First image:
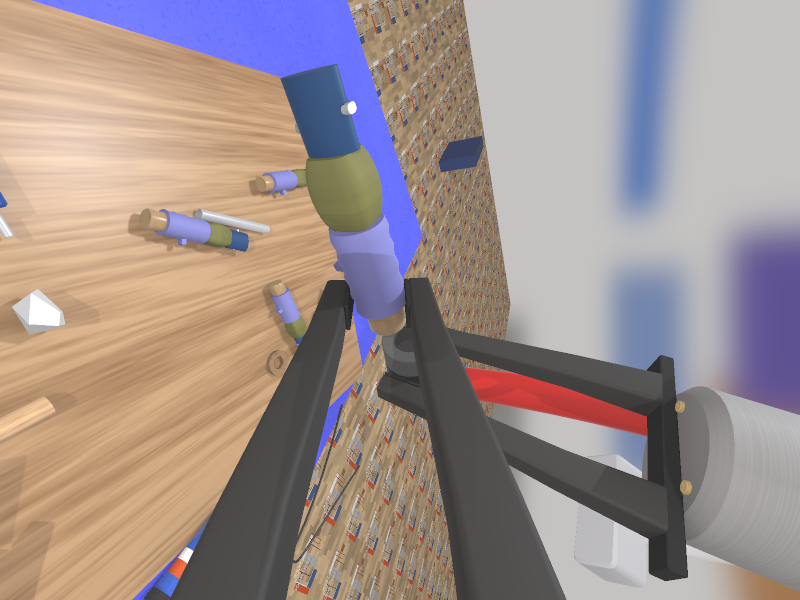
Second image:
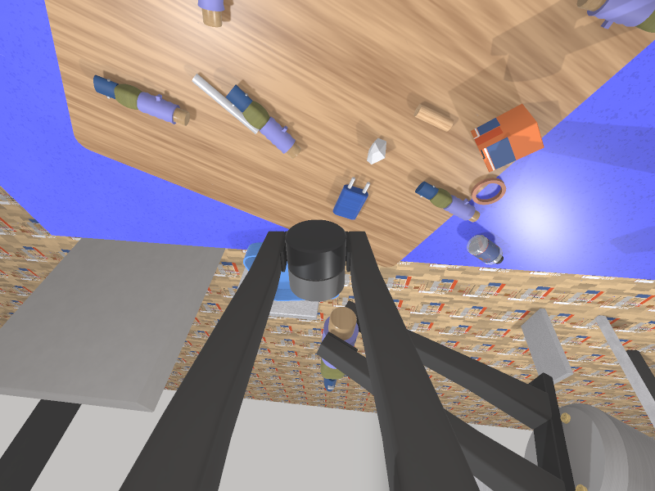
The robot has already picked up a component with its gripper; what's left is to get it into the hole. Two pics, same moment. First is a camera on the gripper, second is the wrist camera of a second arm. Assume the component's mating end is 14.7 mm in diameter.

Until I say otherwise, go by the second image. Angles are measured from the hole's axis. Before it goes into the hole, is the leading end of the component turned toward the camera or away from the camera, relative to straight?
toward
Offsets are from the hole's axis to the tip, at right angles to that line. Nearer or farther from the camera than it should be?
farther
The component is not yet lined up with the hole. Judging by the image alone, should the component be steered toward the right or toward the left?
Toward the left
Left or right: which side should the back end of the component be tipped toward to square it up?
Right
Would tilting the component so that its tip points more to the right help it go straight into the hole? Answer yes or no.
no
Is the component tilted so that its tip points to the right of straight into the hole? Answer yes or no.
yes
